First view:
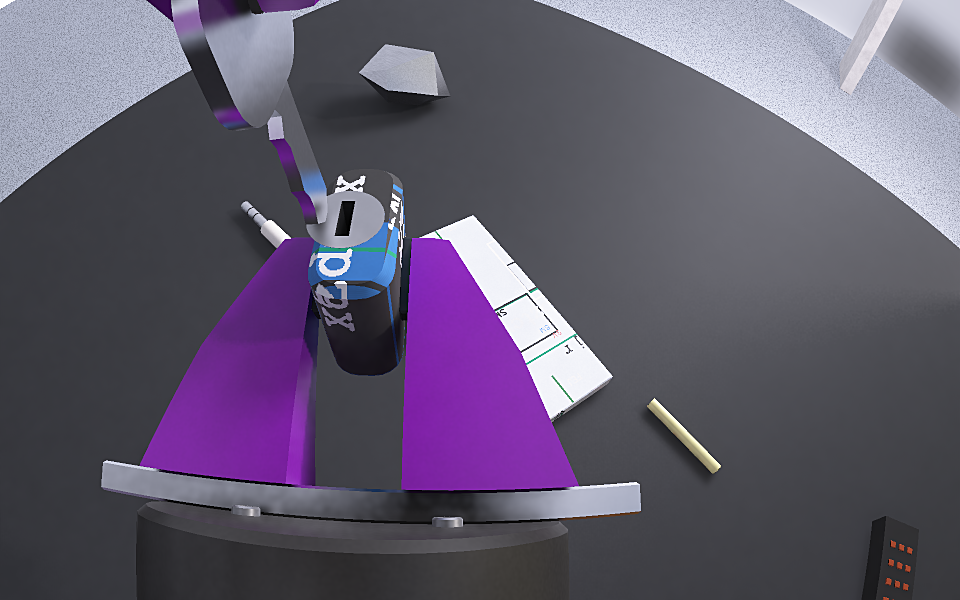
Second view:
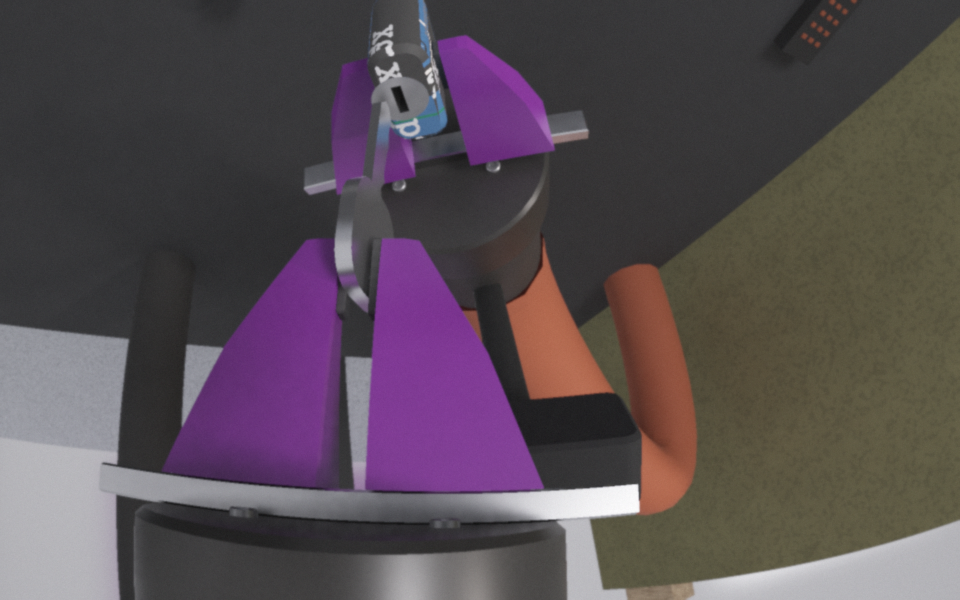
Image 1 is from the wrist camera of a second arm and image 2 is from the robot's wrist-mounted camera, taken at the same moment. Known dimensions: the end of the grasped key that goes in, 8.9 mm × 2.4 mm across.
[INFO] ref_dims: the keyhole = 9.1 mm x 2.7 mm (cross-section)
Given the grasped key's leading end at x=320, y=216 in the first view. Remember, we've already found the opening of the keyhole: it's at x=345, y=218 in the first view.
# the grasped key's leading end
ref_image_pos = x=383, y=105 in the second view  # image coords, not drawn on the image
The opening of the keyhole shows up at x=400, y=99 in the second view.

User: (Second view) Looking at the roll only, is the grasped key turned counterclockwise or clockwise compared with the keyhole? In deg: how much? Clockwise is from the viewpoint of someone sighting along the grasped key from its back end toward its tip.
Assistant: 1° clockwise
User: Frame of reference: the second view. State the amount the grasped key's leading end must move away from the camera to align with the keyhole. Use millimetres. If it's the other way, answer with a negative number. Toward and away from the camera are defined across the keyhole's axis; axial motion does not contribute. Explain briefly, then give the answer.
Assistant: The second view: tip at x=383, y=105, keyhole at x=400, y=99
The first view: tip at x=320, y=216, keyhole at x=345, y=218
Let g be the gap along the axis, d the offset away from the second view's camera, and s the offset to the right in the second view
s ≈ -4.3 mm
In the second view it looks 1.5 mm out along the axis: 0.63 g + 0.77 d + 0.02 s = 1.5
In the first view it looks 1.2 mm out along the axis: 0.71 g - 0.6 d - 0.37 s = 1.2
Solving: g = 0.7 mm, d = 1.5 mm
Final answer: -1.5
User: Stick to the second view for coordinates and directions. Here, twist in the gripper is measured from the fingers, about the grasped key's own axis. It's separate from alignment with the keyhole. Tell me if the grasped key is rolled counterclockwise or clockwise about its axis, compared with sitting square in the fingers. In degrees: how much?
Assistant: 13° counterclockwise
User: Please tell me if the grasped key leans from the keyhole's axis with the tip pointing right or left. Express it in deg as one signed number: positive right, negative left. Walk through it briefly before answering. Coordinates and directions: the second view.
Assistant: Tip at x=383, y=105
50 mm back along its center line: x=364, y=282
If it were straight, that would be at x=383, y=270
The difference has a component of 19.9 px left
At about 4.89 px/mm, that's 19.9 / 4.89 = 4.1 mm
Its back end leans asin(4.1 / 50) = 5° that way, so its tip points right
Final answer: 5
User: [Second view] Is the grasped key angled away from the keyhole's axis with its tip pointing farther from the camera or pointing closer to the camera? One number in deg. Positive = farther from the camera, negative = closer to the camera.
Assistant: -6
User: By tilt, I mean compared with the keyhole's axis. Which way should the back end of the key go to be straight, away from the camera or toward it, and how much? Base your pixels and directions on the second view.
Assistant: Toward the camera, 6 degrees.
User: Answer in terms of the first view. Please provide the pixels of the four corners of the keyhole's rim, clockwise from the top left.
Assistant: x=341, y=201, x=355, y=201, x=348, y=236, x=334, y=236
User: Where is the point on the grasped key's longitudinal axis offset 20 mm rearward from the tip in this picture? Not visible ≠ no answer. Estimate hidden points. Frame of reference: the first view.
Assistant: x=287, y=136
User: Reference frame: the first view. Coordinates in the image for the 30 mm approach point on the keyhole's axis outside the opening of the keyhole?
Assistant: x=323, y=76
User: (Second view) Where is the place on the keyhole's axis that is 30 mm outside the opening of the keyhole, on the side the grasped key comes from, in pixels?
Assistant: x=402, y=186
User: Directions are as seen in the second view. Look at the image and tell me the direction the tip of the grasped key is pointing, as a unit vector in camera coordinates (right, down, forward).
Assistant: [-0.02, -0.93, 0.37]
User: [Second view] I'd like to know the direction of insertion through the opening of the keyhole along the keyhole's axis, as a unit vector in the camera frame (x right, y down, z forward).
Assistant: [-0.11, -0.88, 0.46]
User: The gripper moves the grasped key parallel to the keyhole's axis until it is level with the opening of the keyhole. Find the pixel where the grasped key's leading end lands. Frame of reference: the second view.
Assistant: x=383, y=104
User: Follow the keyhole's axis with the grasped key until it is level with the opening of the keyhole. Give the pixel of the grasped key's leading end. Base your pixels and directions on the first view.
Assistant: x=321, y=218
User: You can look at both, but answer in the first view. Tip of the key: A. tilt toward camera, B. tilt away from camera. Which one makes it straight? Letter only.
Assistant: A
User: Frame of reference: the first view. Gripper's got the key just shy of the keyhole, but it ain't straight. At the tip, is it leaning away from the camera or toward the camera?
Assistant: Away
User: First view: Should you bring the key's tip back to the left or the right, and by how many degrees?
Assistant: The left, 7°
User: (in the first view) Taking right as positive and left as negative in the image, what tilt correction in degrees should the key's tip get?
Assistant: -7°
